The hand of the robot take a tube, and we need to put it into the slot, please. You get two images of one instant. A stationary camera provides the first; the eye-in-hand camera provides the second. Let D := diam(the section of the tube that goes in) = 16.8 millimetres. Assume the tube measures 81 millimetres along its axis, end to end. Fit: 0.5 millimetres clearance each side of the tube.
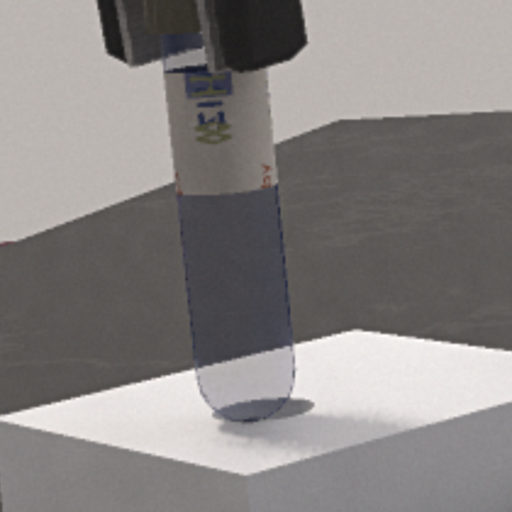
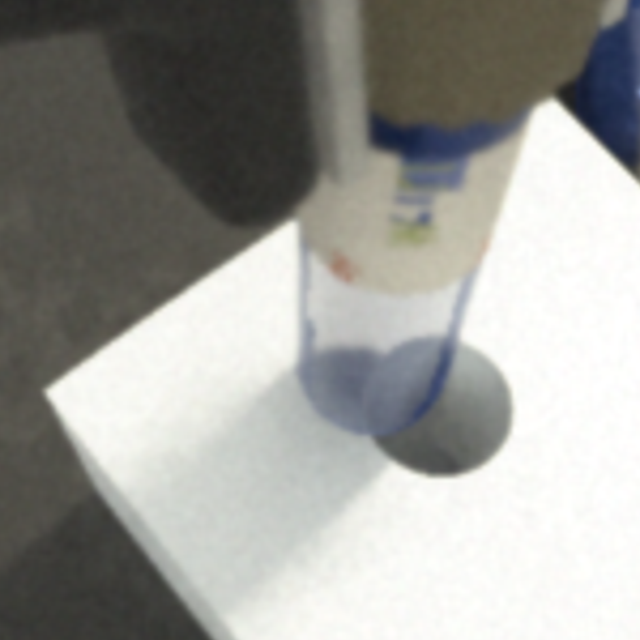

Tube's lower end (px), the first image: [250, 420]
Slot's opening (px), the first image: [263, 409]
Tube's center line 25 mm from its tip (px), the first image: [235, 275]
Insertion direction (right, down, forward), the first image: [0.09, 0.97, 0.21]
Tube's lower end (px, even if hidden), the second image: [368, 388]
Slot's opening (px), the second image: [439, 405]
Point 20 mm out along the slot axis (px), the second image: [463, 331]
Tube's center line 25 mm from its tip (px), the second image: [384, 288]
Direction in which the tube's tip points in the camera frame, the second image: [-0.11, 0.22, 0.97]
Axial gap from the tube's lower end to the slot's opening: 0.2 mm
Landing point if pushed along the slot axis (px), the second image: [367, 388]
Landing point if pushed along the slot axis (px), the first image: [251, 421]
